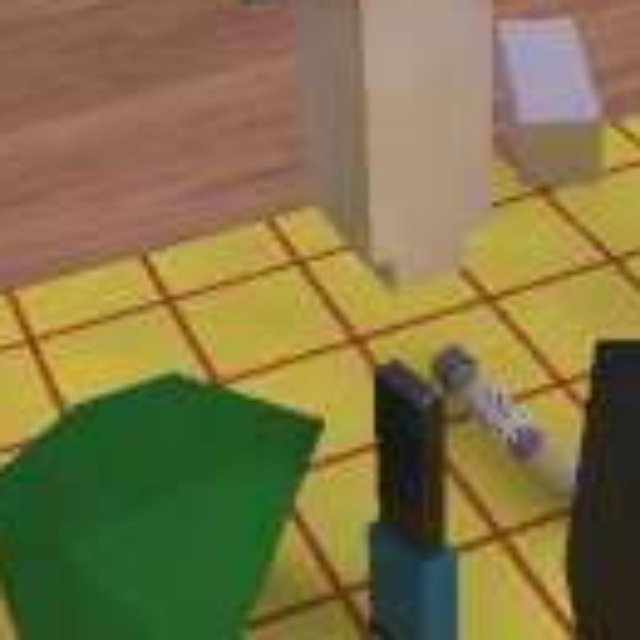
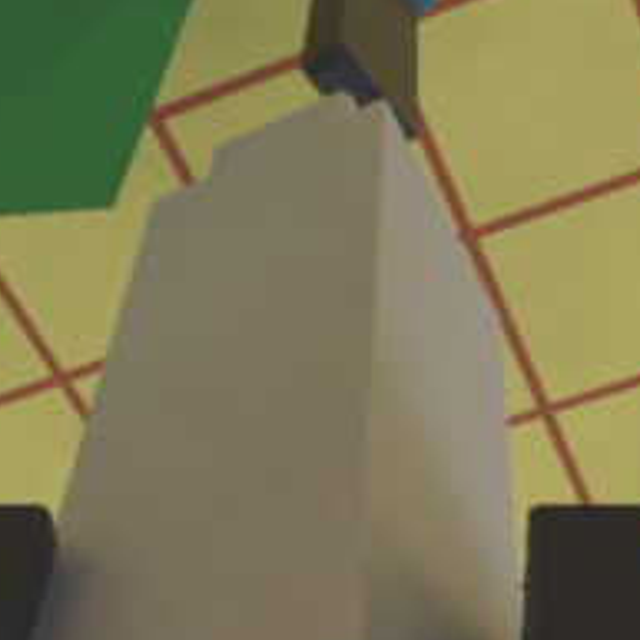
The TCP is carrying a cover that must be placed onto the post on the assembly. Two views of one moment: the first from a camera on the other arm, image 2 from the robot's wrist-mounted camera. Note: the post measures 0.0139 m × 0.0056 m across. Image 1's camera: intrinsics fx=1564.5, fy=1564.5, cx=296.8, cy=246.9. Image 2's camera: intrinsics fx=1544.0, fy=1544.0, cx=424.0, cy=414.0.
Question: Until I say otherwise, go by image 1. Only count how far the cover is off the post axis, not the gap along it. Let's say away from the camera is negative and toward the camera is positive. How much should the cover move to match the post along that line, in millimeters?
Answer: +2 mm
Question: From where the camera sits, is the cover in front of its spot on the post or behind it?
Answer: behind
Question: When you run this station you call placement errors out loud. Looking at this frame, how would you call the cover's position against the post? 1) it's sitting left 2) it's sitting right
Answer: 1
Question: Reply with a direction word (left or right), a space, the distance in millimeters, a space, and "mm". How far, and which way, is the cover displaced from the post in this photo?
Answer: left 1 mm
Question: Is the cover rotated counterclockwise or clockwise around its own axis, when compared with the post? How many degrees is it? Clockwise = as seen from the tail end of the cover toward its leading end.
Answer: clockwise, 11°
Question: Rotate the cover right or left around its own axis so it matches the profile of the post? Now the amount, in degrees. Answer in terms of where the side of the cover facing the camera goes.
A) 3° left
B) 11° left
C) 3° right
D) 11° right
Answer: D
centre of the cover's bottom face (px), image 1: (397, 250)
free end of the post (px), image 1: (408, 376)
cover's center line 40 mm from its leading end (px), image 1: (392, 45)
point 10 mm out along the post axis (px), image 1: (407, 333)
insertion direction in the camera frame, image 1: [0.06, 0.81, 0.58]
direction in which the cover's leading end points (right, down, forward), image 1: [0.06, 0.81, 0.58]
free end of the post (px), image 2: (358, 109)
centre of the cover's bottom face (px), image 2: (334, 217)
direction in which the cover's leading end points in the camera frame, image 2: [0.00, -0.59, 0.81]
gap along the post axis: 27 mm
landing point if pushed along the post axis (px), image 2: (346, 95)
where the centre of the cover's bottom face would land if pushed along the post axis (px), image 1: (400, 371)
